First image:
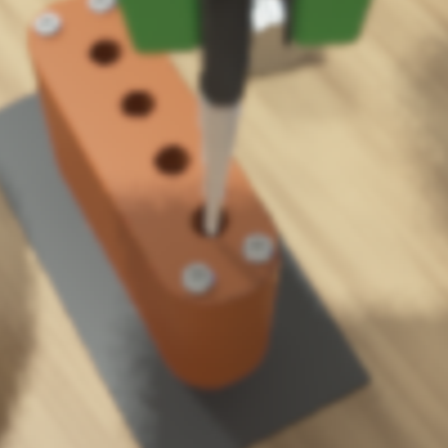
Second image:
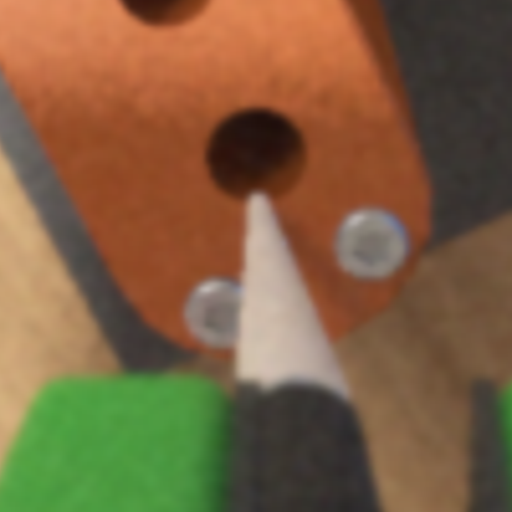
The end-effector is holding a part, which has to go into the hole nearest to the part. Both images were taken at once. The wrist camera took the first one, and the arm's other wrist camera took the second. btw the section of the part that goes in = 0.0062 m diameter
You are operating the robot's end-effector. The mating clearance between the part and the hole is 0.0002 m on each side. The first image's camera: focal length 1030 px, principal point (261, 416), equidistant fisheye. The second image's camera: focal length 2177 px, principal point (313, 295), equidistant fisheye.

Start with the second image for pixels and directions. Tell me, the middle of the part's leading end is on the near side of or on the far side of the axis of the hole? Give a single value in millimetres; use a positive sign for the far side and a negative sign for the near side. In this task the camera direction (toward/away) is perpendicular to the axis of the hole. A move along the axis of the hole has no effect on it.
2.8

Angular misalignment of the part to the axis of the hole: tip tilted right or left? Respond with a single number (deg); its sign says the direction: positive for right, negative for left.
-2

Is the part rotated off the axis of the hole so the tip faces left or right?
left

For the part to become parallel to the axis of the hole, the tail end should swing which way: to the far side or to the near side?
far side

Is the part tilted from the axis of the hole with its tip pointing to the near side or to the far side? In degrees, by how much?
far side, 2°

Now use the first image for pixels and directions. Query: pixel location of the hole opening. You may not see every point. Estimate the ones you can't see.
(209, 220)

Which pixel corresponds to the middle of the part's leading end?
(211, 231)

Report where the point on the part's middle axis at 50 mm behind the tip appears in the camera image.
(227, 28)

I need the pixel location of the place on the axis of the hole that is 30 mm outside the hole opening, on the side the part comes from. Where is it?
(209, 119)

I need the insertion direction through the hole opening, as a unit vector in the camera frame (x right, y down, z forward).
[-0.05, 0.29, 0.96]

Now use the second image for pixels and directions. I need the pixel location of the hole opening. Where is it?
(256, 155)

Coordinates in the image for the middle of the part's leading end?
(259, 203)

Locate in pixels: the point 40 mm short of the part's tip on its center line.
(301, 456)

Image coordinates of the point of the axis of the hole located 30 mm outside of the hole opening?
(263, 334)

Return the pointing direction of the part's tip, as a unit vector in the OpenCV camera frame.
[-0.07, -0.33, 0.94]

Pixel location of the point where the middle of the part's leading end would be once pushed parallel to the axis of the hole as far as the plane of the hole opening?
(258, 196)

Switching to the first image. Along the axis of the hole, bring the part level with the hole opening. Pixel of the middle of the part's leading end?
(211, 235)
